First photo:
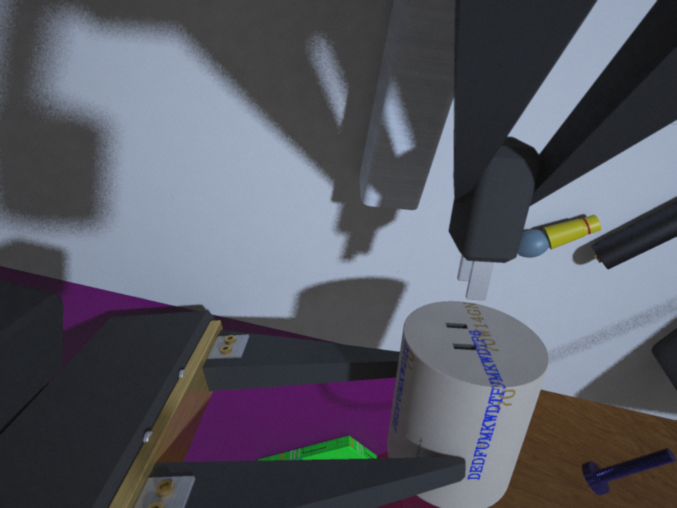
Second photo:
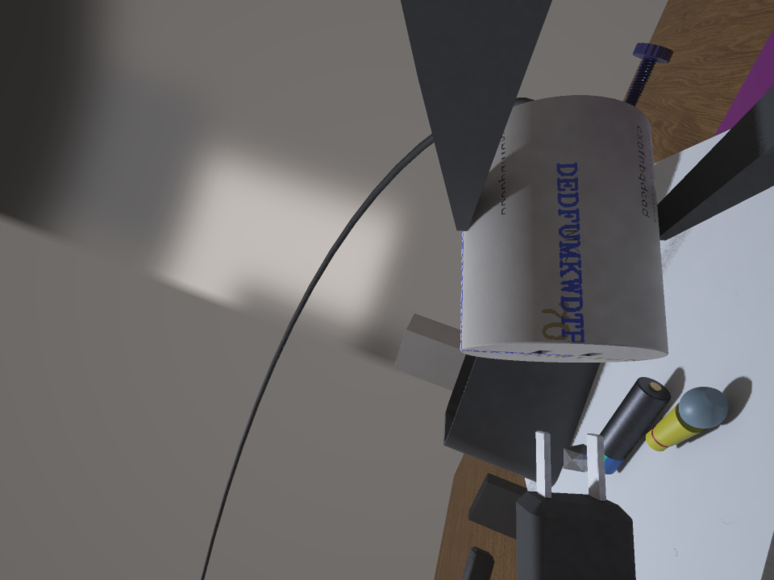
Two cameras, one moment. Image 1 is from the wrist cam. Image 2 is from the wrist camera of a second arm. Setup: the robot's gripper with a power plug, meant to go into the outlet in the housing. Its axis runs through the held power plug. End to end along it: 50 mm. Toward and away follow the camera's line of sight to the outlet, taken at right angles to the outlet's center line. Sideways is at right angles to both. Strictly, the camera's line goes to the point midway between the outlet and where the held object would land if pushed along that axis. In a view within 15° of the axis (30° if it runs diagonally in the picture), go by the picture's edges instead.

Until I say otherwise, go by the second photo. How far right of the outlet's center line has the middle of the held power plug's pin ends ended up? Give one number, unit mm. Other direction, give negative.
0.0

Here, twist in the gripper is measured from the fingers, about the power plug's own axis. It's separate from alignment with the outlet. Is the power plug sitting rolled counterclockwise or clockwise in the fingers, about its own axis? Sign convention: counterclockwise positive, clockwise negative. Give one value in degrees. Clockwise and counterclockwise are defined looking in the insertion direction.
0

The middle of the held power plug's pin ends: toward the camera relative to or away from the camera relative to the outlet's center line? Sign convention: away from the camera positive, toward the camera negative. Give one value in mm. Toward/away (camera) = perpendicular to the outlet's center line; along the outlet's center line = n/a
0.0

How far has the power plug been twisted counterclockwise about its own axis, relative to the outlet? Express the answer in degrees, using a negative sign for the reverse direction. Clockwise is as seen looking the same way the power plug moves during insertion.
0
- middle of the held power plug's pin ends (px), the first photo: (470, 289)
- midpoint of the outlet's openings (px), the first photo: (460, 335)
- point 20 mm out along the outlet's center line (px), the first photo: (470, 288)
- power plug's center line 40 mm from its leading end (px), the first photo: (494, 175)
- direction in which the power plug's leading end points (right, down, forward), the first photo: [-0.05, 0.90, 0.43]
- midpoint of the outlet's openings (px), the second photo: (566, 353)
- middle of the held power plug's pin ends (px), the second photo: (568, 432)
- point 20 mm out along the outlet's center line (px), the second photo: (568, 434)
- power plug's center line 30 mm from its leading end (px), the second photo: (572, 566)
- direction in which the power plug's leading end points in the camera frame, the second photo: [0.05, -0.98, 0.22]
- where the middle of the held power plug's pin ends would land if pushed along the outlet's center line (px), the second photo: (566, 353)
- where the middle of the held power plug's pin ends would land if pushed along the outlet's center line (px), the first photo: (460, 335)
